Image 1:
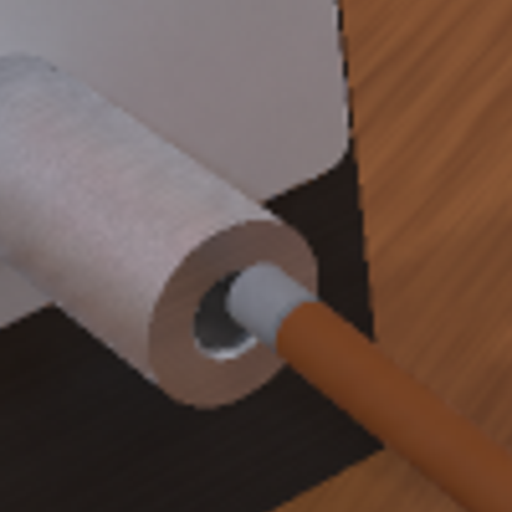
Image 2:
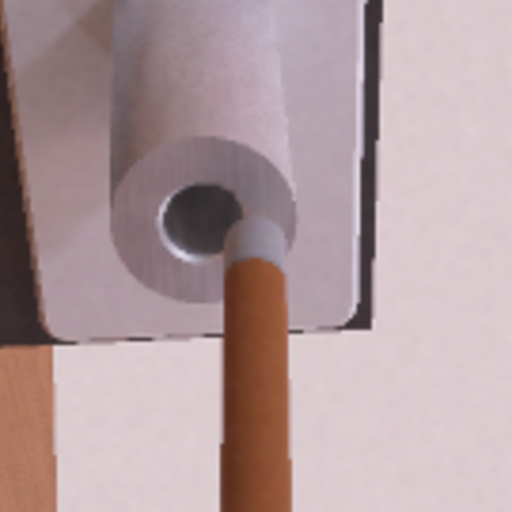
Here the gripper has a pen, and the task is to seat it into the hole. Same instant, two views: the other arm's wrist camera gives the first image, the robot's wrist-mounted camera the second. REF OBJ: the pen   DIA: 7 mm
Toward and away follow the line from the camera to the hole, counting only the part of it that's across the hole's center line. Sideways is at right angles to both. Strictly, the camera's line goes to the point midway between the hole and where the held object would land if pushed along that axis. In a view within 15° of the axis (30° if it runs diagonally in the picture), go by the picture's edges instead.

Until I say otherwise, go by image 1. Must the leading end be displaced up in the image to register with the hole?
No
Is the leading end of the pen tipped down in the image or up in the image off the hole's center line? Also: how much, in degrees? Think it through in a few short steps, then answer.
Leading end at (250, 288)
30 mm back along its center line: (428, 432)
If it were straight, that would be at (429, 419)
The difference has a component of 11.3 px down in the image
At about 10.46 px/mm, that's 11.3 / 10.46 = 1.1 mm
Its tail end leans asin(1.1 / 30) = 2° that way, so its leading end points up in the image
Answer: Up, 2°
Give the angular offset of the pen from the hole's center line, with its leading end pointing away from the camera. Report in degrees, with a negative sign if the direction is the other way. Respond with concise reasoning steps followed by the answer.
If it were straight, the pen would be seen about 45° from end-on
It's seen about 47° from end-on
Its tail end leans 47 - 45 = 2° farther from the camera, so its leading end points closer to the camera
Answer: -2
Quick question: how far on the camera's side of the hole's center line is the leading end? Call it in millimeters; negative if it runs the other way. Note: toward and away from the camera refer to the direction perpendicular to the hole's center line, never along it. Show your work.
Image 1: leading end at (250, 288), hole at (234, 314)
Image 2: leading end at (255, 239), hole at (203, 223)
Let g be the gap along the axis, d the offset away from image 1's camera, and s the offset downward in image 1
s ≈ -3.1 mm
In image 1 it looks -0.3 mm out along the axis: 0.71 g + 0.7 d + 0.01 s = -0.3
In image 2 it looks 5.8 mm across the axis (right is positive): -0.81 d - 0.58 s = 5.8
Solving: g = 4.5 mm, d = -4.9 mm
Answer: +4.9
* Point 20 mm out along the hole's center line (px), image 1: (348, 398)
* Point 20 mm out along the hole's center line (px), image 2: (209, 324)
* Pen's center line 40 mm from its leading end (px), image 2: (255, 459)
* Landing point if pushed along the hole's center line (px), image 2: (253, 218)
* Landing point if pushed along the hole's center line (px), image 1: (225, 270)
